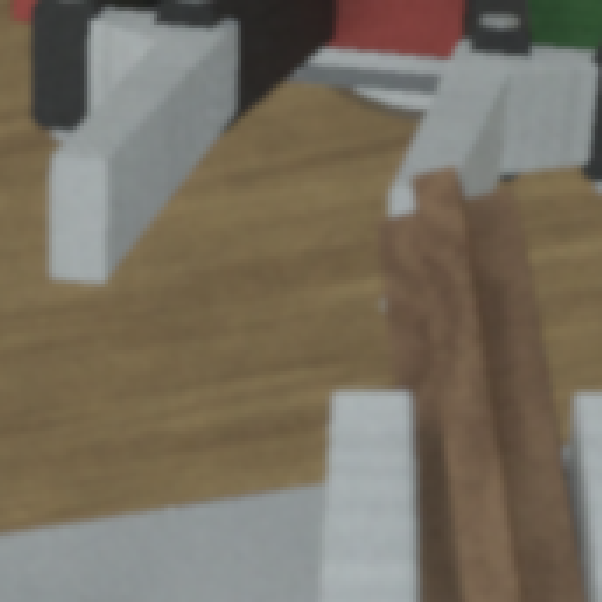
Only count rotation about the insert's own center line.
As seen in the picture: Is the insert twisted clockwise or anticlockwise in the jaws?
anticlockwise
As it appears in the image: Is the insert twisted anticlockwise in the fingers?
yes
